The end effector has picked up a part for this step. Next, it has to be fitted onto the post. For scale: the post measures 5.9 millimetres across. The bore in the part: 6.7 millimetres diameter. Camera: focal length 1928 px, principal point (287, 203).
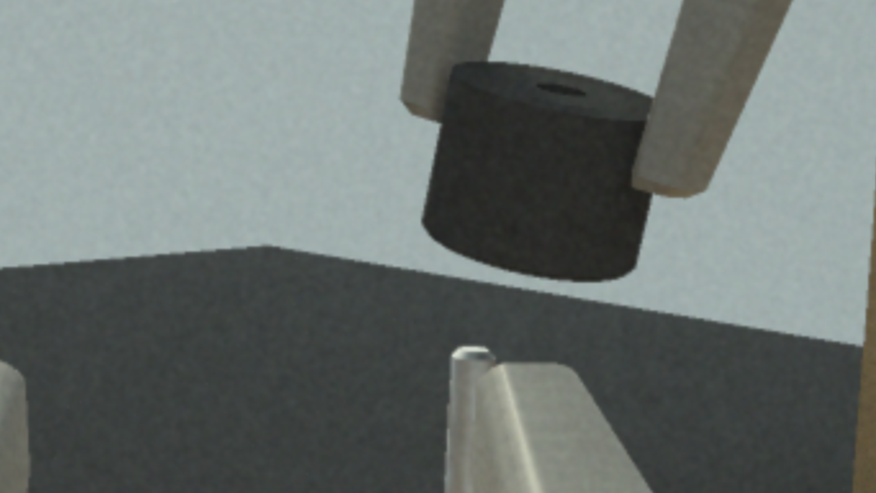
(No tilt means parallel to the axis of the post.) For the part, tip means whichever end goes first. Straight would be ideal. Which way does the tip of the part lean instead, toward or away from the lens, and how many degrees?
Away from the lens, 8°

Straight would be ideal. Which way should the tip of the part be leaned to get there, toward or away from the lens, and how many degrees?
Toward the lens, 8°

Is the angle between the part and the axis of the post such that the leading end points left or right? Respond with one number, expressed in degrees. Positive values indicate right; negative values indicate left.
-8

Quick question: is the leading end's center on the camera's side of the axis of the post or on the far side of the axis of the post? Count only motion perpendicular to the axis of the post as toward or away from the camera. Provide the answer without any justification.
Far side

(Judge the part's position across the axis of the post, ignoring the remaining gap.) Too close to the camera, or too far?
Too far.

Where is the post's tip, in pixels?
(474, 349)

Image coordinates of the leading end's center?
(527, 246)

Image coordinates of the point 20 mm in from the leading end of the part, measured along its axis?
(558, 103)

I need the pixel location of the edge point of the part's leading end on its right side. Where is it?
(635, 268)

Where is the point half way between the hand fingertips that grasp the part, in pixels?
(544, 154)

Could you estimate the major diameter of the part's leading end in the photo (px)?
219 px

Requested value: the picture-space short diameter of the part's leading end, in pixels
57 px

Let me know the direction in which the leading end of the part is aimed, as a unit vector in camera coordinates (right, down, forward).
[-0.17, 0.95, 0.26]

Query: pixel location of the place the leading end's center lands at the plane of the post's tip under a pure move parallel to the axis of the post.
(521, 346)

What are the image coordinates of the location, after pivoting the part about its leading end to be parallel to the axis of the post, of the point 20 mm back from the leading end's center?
(536, 98)
